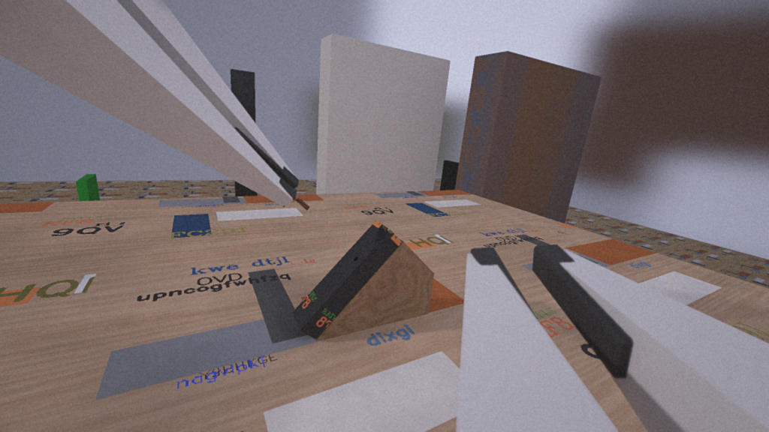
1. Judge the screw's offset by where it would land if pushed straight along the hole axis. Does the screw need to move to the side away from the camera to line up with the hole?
No
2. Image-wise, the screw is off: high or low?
High
